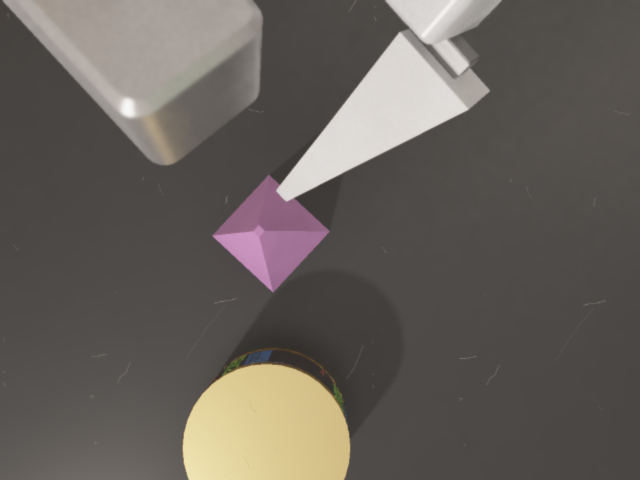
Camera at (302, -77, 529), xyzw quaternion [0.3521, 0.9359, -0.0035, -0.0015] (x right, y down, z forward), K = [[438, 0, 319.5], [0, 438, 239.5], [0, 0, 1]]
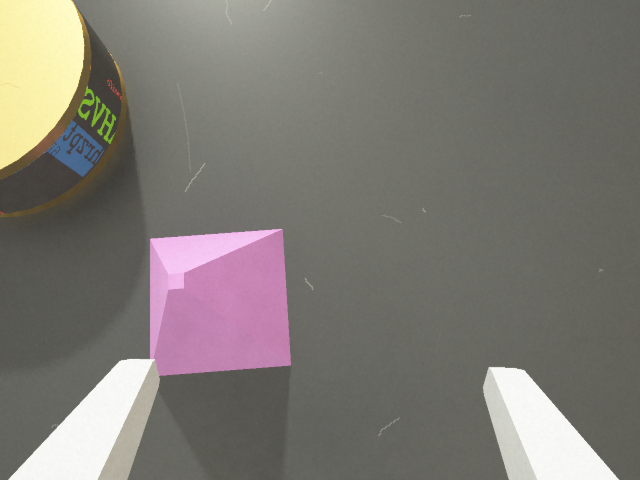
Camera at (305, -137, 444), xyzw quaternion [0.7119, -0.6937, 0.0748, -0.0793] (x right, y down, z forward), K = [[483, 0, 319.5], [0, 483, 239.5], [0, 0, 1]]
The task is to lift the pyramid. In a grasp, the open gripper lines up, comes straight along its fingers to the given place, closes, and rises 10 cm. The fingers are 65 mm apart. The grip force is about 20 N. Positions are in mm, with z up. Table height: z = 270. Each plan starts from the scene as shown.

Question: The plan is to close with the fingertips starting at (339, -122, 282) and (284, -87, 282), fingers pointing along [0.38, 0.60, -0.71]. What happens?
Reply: It slips out as the fingers close.

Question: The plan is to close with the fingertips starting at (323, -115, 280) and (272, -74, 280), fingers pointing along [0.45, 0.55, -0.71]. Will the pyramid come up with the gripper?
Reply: No

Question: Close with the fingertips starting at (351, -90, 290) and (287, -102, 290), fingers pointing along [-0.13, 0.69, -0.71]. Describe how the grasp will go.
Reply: It's held firmly, and lifts cleanly.
